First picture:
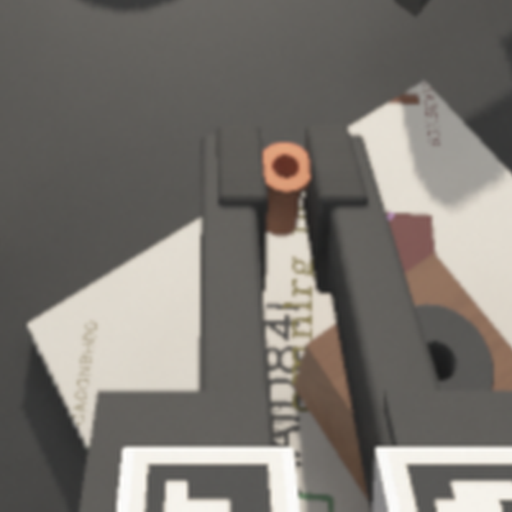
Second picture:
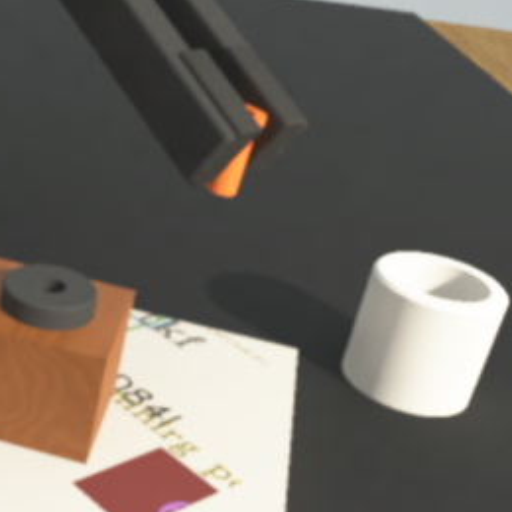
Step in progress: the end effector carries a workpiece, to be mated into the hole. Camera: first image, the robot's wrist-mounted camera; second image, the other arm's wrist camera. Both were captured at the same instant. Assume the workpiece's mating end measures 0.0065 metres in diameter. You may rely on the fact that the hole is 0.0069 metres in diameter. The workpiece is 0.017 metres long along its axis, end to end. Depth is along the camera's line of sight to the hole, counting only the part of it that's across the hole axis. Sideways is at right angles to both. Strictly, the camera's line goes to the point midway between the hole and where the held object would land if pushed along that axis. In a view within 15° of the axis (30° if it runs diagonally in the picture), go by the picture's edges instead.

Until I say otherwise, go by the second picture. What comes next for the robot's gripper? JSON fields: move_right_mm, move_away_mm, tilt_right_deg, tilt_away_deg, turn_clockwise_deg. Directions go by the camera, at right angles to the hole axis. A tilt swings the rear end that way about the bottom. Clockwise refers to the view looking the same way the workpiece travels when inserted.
{"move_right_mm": -31.1, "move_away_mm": -13.6, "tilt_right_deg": -4, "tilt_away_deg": 2, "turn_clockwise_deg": 0}

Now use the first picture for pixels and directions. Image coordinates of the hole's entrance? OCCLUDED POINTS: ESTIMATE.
[438, 360]

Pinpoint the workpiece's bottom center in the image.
[280, 220]

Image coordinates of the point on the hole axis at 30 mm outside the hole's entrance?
[475, 299]

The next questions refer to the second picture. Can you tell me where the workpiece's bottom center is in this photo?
[220, 188]

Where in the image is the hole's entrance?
[50, 285]

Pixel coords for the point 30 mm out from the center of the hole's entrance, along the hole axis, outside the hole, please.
[71, 153]

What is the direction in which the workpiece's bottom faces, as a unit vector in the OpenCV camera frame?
[-0.18, 0.84, 0.51]

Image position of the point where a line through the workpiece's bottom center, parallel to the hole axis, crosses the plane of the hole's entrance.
[197, 285]

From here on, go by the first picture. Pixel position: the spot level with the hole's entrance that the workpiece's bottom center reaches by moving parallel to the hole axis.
[270, 272]
